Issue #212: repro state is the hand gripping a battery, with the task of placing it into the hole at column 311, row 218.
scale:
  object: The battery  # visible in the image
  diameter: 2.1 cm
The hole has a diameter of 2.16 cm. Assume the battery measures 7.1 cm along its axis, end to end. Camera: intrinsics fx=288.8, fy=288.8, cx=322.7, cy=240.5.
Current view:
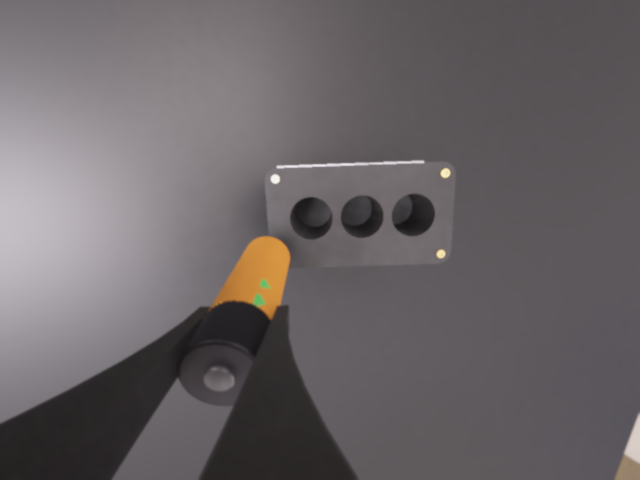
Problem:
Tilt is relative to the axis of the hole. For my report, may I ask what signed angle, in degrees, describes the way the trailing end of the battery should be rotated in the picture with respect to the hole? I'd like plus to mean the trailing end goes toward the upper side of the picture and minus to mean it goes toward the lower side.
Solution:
+9°
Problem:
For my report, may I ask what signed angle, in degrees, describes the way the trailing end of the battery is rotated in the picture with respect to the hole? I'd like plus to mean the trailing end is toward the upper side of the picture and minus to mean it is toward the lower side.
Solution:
-9°
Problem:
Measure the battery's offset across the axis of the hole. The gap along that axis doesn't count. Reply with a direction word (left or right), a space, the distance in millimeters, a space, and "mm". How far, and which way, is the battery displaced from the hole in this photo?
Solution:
left 19.9 mm
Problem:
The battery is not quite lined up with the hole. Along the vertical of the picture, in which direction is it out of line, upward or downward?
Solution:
Downward
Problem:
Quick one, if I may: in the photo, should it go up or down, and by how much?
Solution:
Up, 16.2 mm
